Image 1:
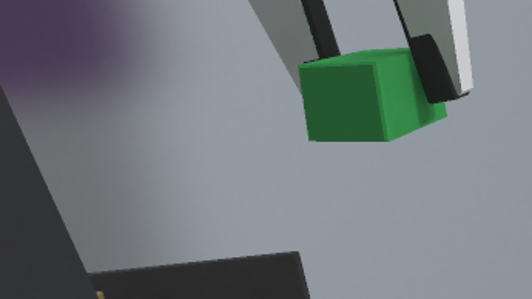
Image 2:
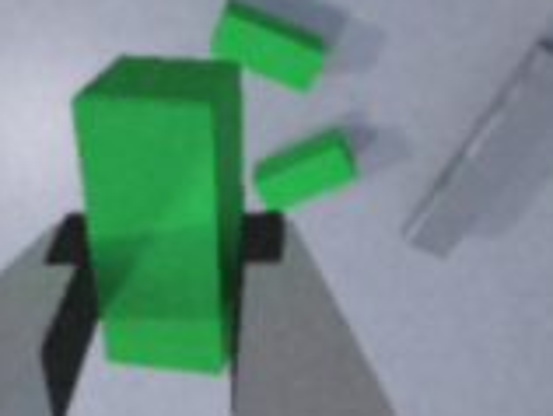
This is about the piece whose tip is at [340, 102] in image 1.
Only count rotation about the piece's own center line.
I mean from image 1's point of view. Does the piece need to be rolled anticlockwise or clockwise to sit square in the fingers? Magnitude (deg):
Anticlockwise, 9.4°
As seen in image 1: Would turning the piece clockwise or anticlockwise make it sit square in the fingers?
Anticlockwise
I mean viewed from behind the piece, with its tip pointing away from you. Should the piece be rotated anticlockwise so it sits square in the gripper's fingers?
No
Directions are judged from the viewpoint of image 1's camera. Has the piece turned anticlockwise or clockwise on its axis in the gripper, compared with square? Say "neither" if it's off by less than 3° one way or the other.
Clockwise
